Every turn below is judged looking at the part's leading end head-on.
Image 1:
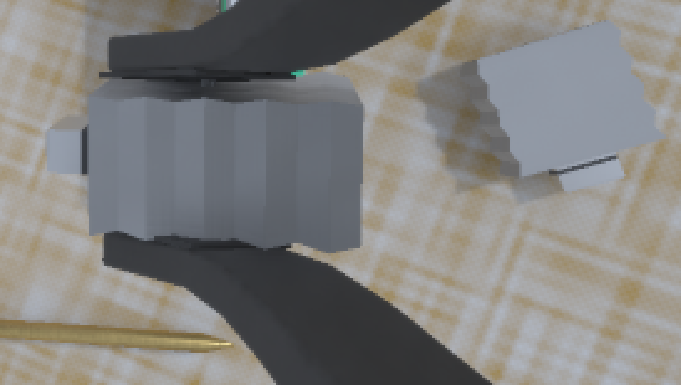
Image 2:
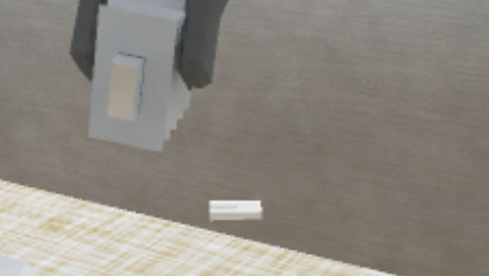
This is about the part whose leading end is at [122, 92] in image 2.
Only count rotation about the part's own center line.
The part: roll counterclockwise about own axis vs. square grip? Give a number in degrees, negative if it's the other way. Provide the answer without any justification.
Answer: -9
